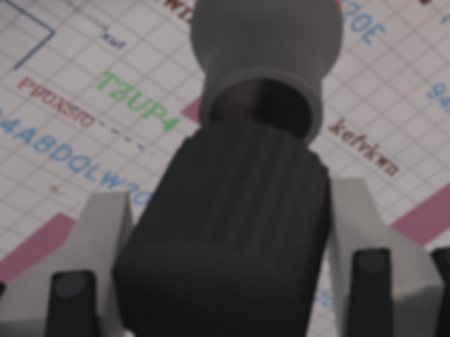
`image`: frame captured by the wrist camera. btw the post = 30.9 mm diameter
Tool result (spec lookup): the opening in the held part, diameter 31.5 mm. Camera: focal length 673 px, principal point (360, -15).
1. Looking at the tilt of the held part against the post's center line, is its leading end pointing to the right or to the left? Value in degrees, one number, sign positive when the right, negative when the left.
12

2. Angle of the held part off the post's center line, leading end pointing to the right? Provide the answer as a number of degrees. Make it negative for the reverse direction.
12

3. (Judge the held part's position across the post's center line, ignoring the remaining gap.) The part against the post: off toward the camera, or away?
toward the camera

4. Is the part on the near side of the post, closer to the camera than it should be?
Yes
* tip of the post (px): (261, 118)
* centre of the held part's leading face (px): (253, 186)
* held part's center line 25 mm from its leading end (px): (214, 290)
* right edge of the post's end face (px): (321, 121)
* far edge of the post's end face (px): (257, 163)
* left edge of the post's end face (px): (200, 115)
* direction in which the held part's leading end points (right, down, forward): [0.13, -0.47, 0.87]
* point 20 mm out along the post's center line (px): (256, 179)
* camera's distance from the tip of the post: 17.1 cm
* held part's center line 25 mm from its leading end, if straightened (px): (244, 294)
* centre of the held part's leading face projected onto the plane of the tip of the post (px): (260, 102)
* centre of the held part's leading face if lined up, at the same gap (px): (254, 204)
